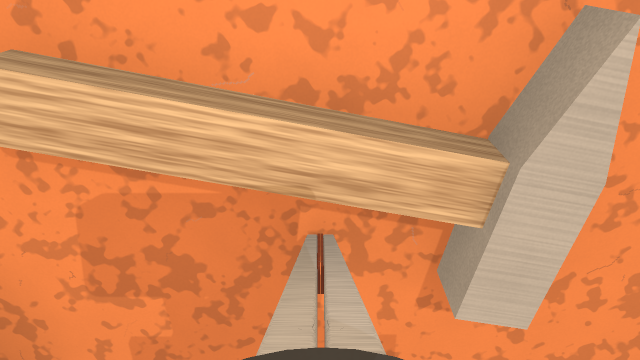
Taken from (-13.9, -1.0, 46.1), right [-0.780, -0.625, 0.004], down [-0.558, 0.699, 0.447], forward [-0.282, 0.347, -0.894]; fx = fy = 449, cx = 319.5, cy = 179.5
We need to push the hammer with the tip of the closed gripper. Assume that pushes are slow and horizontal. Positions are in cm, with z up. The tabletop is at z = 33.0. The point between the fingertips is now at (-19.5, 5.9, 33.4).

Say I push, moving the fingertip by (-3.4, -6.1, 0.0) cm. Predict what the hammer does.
It slides along with almost no turn.
